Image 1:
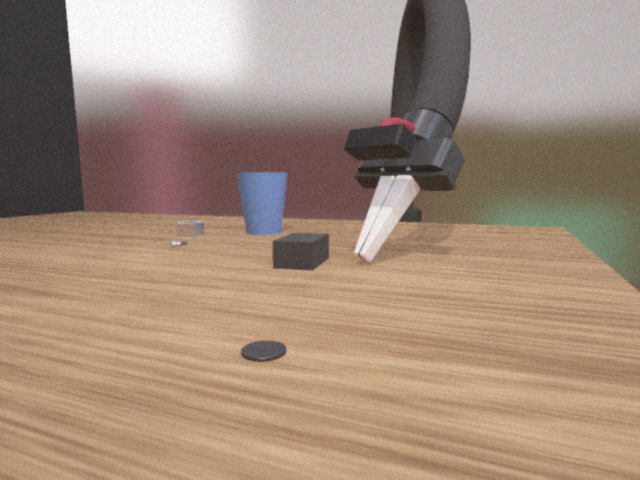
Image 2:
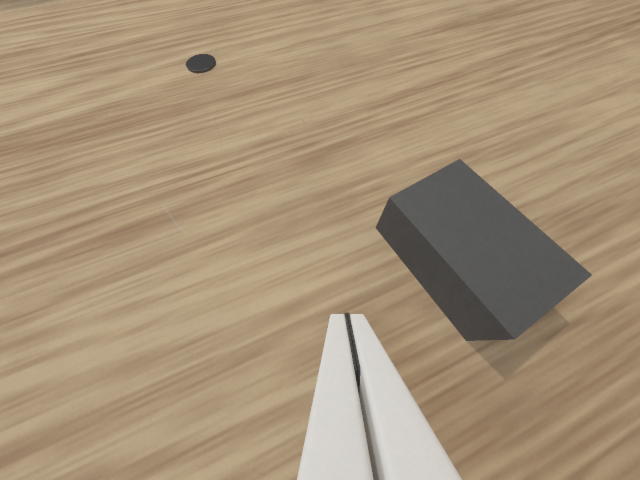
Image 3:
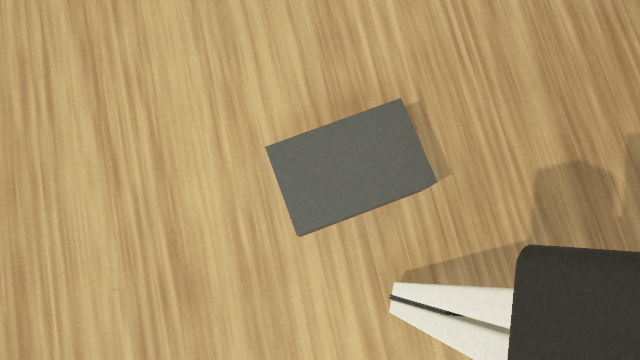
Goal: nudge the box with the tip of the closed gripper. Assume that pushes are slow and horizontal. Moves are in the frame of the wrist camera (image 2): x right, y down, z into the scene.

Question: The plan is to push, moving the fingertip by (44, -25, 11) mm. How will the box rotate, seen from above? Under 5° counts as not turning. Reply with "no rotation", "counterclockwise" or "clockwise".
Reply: no rotation

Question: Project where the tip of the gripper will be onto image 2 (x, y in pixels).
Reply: (438, 264)

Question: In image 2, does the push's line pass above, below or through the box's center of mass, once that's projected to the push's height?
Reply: Through it
